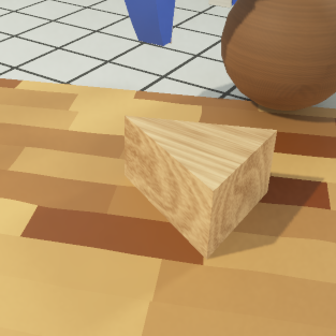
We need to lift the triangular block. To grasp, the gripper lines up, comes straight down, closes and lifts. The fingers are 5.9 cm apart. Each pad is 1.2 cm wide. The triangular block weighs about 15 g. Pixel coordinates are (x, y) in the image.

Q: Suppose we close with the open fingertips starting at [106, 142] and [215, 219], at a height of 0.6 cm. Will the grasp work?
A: No
